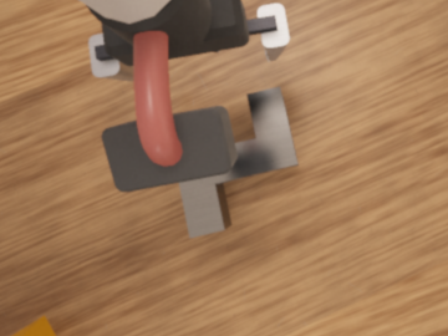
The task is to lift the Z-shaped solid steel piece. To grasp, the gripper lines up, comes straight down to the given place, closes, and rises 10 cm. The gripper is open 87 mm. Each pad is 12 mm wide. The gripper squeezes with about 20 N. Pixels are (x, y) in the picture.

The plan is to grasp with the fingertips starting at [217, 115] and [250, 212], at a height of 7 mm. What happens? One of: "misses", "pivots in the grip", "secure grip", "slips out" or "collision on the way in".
secure grip
